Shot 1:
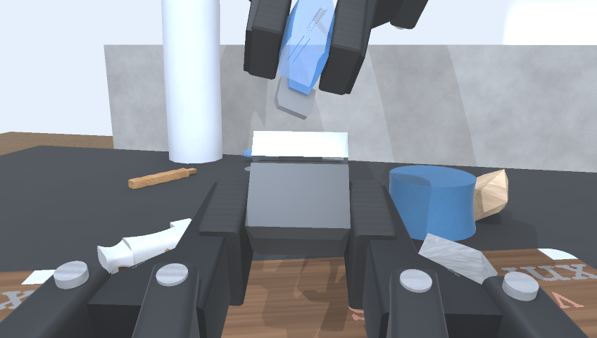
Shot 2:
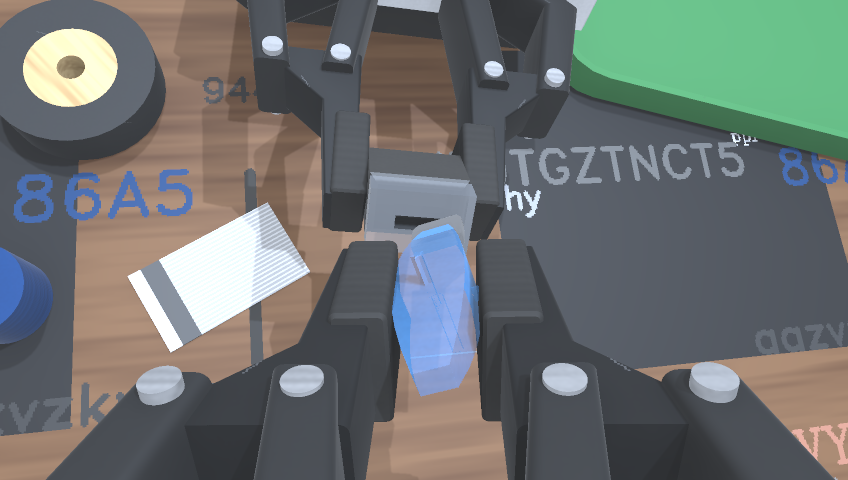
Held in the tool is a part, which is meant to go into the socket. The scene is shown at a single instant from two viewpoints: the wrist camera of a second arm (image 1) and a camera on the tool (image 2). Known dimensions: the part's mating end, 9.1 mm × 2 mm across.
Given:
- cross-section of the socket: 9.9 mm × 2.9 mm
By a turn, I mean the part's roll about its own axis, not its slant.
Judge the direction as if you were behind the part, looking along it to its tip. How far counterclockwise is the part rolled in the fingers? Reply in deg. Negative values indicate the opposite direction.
17
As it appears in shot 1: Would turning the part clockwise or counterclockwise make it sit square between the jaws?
Counterclockwise
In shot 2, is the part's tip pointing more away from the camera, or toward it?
Away
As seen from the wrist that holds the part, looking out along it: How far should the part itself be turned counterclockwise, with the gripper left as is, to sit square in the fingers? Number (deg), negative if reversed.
-17
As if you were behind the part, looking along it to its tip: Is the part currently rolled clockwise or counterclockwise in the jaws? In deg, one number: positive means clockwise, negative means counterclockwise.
-17
